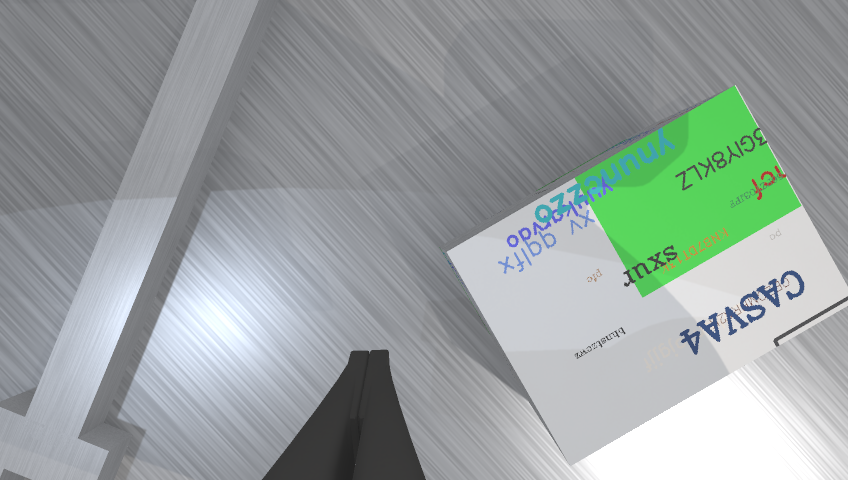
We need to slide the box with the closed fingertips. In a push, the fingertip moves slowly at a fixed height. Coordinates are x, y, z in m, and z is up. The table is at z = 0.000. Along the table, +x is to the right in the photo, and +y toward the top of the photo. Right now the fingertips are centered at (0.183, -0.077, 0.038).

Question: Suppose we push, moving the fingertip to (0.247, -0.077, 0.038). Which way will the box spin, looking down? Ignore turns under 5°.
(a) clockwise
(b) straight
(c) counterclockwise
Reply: c

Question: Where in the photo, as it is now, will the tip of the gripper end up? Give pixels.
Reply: (567, 368)

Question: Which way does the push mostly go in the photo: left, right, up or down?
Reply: right

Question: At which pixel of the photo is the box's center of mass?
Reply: (614, 269)

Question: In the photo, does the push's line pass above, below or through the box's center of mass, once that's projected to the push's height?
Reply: Below it
